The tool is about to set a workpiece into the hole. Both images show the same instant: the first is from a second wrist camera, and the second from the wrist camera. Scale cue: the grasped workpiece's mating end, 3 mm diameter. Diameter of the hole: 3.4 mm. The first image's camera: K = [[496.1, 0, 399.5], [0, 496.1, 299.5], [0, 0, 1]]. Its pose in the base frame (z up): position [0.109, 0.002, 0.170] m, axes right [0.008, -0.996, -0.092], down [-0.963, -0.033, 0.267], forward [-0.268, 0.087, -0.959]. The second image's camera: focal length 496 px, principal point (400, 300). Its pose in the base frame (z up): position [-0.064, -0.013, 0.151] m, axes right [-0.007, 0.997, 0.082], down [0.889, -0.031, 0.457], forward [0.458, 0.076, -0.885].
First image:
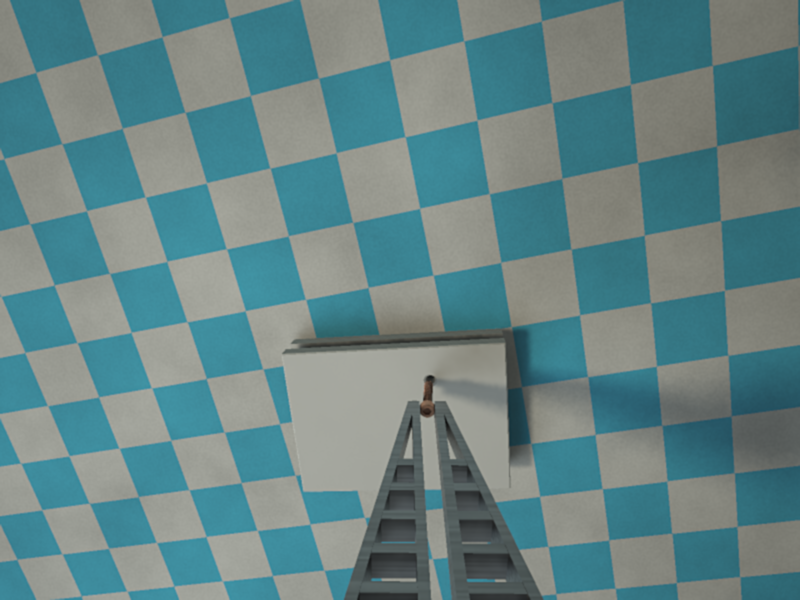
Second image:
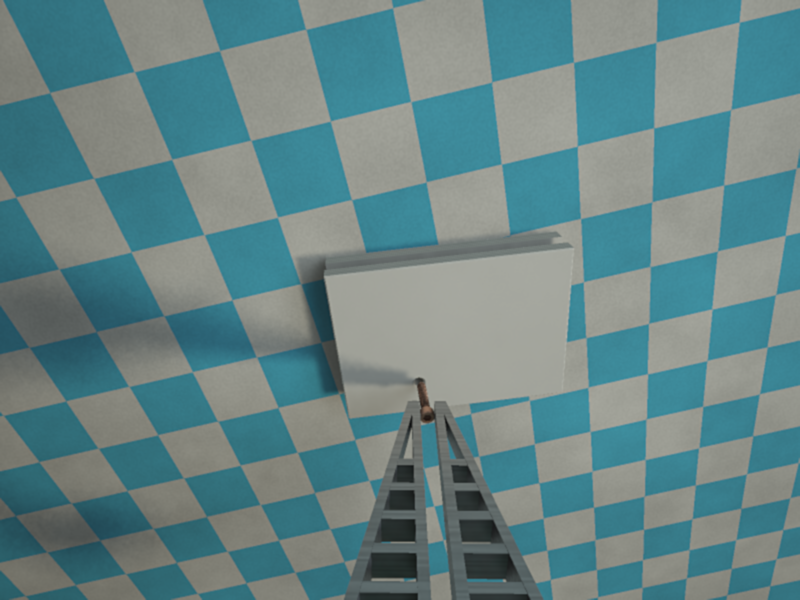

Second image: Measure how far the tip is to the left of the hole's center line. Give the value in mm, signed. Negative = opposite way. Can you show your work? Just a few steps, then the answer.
Tip at (421, 385), hole at (418, 382)
Gap along the axis ≈ 2.5 mm
Pushed straight in, it lands at (420, 381)
Its miss has a component of 1.8 px to the right
Scale that way ≈ 2.95 px/mm
Offset = 1.8 / 2.95 = 0.6 mm
So: -0.6
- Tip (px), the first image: (428, 384)
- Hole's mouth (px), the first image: (430, 380)
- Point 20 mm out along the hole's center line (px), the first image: (428, 408)
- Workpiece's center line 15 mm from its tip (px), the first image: (427, 408)
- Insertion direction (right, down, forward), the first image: [0.09, -0.27, 0.96]
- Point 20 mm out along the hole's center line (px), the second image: (426, 422)
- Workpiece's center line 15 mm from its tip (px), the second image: (426, 413)
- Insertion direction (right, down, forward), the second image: [-0.08, -0.46, 0.89]
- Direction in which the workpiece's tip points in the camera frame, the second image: [-0.07, -0.42, 0.91]
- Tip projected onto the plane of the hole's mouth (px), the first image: (428, 381)
